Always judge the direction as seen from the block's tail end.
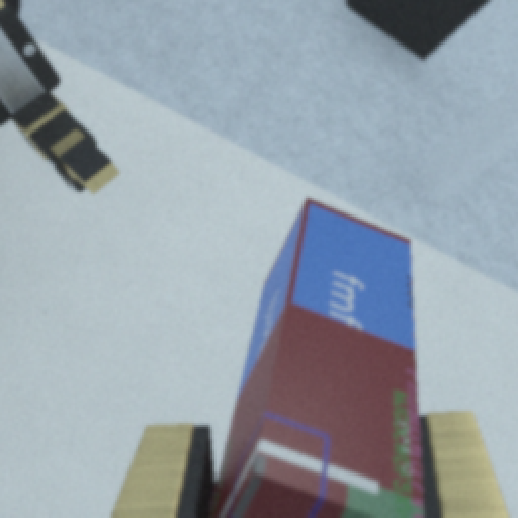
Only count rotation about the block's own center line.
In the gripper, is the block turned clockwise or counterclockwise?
clockwise
